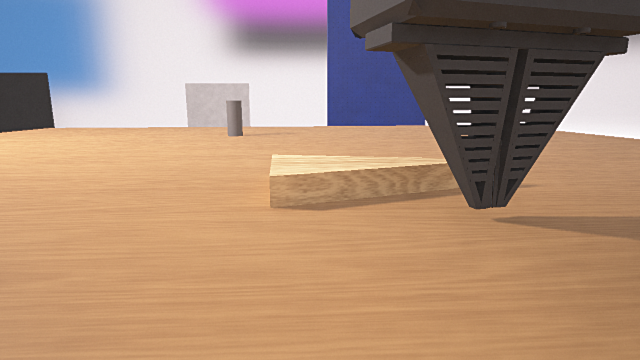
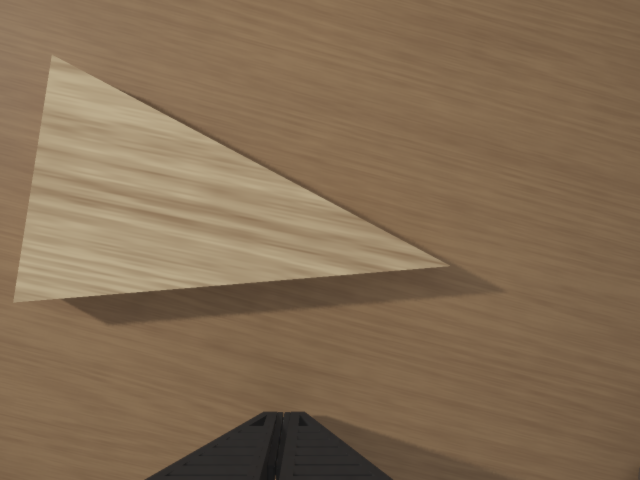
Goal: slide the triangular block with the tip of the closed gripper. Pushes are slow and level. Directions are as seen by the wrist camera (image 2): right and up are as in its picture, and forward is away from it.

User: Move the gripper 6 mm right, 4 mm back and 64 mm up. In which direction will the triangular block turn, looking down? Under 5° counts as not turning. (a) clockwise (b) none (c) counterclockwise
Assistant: c

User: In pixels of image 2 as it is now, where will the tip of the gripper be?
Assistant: (302, 223)

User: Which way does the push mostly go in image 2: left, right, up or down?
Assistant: up

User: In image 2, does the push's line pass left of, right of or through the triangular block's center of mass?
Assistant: Right of it
